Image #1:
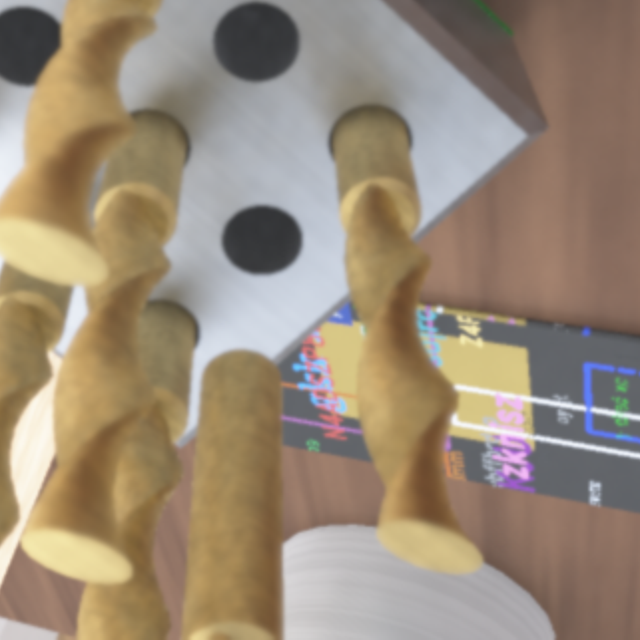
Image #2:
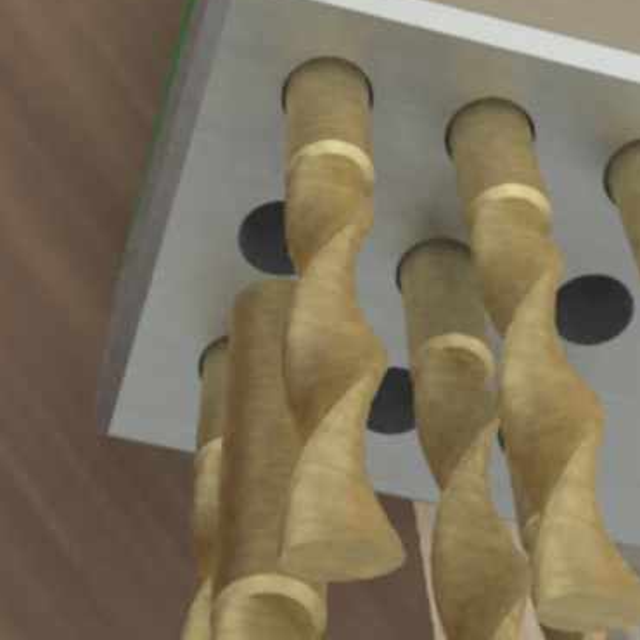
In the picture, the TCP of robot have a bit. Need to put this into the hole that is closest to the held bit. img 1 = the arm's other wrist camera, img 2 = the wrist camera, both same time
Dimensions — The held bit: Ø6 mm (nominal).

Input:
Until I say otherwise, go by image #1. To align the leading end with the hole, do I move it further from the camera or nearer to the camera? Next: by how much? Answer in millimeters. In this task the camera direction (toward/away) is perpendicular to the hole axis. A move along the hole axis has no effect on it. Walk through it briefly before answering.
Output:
Image #1: leading end at [241, 377], hole at [262, 240]
Image #2: leading end at [276, 310], hole at [282, 238]
Let g be the gap along the axis, d the offset away from image #1's camera, and s the offset to the right in image #1
s ≈ -1.4 mm
In image #1 it looks 10.2 mm out along the axis: 0.51 g + 0.86 d + 0.01 s = 10.2
In image #2 it looks 4.8 mm out along the axis: 0.54 g - 0.74 d + 0.4 s = 4.8
Solving: g = 14.5 mm, d = 3.3 mm
Answer: nearer, 3.3 mm

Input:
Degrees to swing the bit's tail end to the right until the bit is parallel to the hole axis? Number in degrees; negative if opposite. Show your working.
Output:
Leading end at [241, 377]
20 mm back along its center line: [235, 570]
If it were straight, that would be at [235, 569]
The difference has a component of 0.6 px to the left
At about 16.14 px/mm, that's 0.6 / 16.14 = 0.0 mm
Its tail end leans asin(0.0 / 20) = 0° that way
Answer: 0

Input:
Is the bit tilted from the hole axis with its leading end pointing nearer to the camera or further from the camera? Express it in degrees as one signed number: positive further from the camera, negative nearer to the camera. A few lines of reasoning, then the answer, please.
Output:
Leading end at [241, 377]
20 mm back along its center line: [235, 570]
If it were straight, that would be at [235, 569]
The difference has a component of 1.0 px further from the camera
At about 12.37 px/mm, that's 1.0 / 12.37 = 0.1 mm
Its tail end leans asin(0.1 / 20) = 0° that way
Answer: 0

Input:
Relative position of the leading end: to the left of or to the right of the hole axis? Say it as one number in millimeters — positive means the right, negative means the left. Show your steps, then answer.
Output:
Leading end at [241, 377], hole at [262, 240]
Gap along the axis ≈ 14.6 mm
Pushed straight in, it lands at [244, 274]
Its miss has a component of 17.2 px to the left
Scale that way ≈ 11.94 px/mm
Offset = 17.2 / 11.94 = 1.4 mm
Answer: -1.4

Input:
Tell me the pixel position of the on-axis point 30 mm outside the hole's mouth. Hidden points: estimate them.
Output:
[260, 478]

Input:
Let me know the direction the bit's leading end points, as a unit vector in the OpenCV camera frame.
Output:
[-0.02, -0.42, 0.91]

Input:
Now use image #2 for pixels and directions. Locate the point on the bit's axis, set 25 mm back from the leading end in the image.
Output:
[268, 586]

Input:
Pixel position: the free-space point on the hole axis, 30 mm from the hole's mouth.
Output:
[276, 514]

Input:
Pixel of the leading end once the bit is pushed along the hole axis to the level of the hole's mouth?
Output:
[279, 197]
